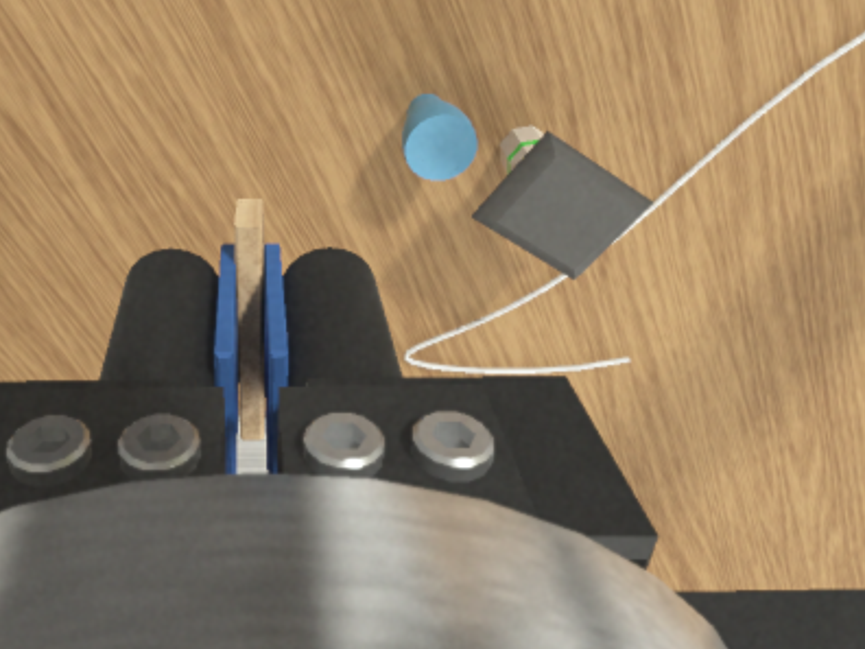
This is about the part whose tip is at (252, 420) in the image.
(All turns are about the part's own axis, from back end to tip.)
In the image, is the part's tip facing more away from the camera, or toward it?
away
